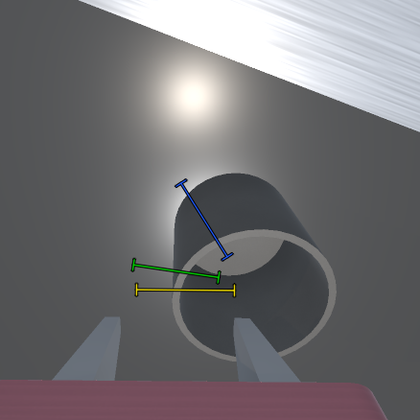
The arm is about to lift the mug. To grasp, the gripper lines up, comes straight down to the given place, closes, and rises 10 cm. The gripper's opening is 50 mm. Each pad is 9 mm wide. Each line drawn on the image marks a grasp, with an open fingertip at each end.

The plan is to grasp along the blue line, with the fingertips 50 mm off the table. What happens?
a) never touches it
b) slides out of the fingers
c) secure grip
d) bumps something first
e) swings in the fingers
c
